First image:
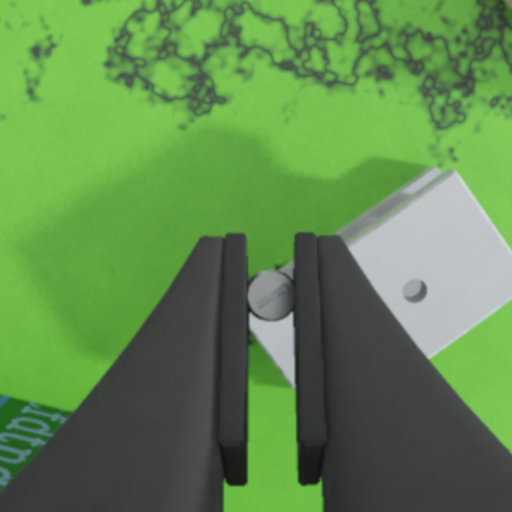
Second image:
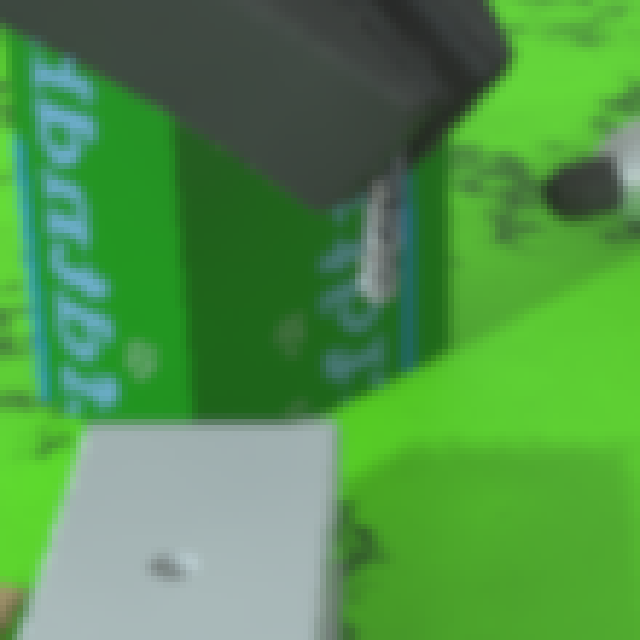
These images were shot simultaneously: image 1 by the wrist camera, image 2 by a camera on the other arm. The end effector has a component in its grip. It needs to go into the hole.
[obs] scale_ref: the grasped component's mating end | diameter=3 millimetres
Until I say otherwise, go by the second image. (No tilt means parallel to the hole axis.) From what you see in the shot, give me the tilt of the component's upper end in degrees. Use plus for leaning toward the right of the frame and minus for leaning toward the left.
4°
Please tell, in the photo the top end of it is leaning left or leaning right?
right
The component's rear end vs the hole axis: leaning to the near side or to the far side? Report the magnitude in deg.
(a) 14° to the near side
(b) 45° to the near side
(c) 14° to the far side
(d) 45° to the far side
a
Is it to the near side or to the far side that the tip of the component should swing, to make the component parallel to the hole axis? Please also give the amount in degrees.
14° to the near side
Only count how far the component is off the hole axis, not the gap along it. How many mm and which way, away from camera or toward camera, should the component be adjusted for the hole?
17.9 mm toward the camera.
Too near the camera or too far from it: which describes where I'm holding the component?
Too far from it.
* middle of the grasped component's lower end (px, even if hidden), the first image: (247, 297)
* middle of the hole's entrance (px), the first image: (415, 290)
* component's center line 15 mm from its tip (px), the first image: (262, 296)
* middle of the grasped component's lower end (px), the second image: (378, 289)
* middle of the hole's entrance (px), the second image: (174, 565)
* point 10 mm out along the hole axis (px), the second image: (165, 454)
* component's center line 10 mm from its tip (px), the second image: (385, 190)
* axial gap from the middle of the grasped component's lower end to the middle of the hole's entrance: 14.6 mm
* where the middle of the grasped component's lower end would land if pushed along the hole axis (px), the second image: (382, 445)
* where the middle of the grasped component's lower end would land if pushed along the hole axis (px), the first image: (249, 279)
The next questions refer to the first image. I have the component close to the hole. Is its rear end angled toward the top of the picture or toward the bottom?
Top
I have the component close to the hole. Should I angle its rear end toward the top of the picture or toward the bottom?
Bottom
